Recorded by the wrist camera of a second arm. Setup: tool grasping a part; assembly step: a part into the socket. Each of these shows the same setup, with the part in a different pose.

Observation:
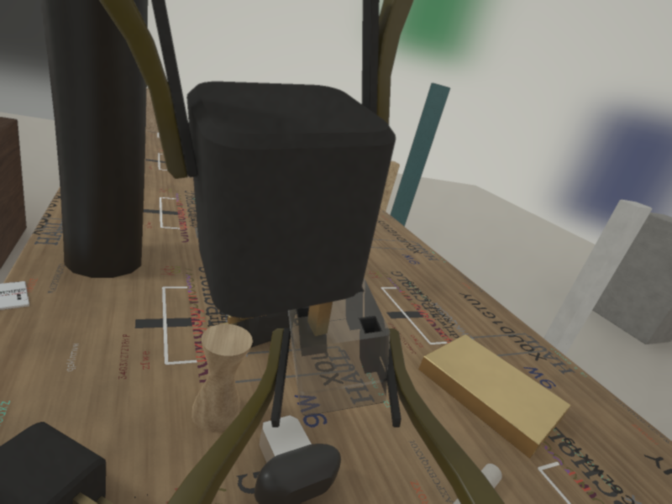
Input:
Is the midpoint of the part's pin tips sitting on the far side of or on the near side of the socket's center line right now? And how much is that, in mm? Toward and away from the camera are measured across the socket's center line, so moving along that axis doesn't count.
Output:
near side, 4 mm
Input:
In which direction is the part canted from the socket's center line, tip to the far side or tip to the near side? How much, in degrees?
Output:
far side, 9°
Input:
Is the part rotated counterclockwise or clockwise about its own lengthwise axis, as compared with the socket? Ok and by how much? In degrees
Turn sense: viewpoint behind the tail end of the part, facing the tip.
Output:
counterclockwise, 13°
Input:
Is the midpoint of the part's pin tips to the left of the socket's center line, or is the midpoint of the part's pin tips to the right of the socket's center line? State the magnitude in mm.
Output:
left, 18 mm
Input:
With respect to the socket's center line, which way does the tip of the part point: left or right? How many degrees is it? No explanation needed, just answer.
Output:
left, 8°

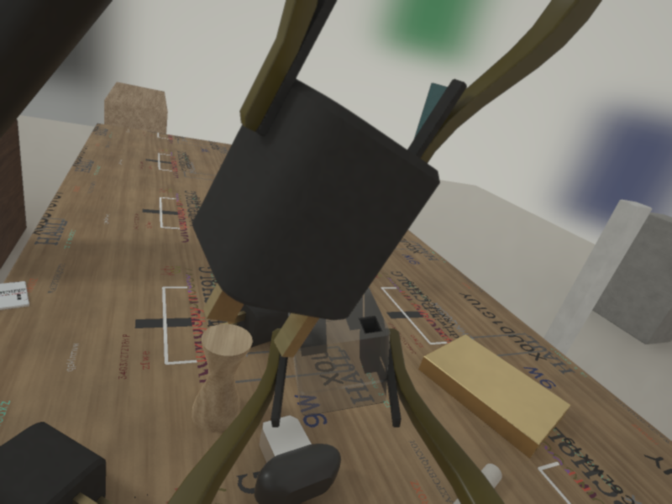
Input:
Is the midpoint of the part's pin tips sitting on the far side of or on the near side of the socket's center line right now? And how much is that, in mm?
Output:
near side, 12 mm
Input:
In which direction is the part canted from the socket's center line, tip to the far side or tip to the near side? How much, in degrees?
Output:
near side, 4°
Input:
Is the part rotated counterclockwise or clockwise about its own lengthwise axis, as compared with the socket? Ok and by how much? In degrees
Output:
counterclockwise, 20°
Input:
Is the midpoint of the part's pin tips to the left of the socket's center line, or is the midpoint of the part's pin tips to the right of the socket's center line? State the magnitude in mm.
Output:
left, 28 mm
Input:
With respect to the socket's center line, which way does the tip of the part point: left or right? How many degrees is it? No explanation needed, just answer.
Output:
left, 34°

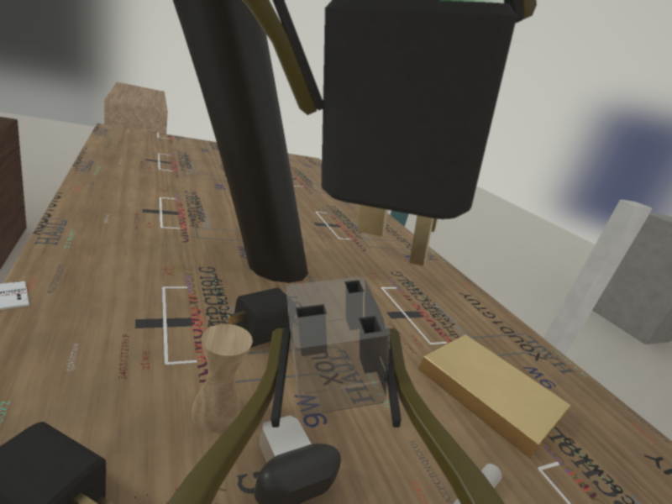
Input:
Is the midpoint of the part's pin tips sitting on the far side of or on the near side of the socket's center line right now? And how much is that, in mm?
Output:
far side, 8 mm
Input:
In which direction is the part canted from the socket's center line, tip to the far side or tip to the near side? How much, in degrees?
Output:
far side, 3°
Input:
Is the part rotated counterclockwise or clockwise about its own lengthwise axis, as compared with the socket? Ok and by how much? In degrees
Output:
clockwise, 31°
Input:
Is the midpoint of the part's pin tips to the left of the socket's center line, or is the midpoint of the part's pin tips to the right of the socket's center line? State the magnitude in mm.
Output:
right, 19 mm
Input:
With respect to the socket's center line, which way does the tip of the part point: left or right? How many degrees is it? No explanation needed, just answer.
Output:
left, 4°
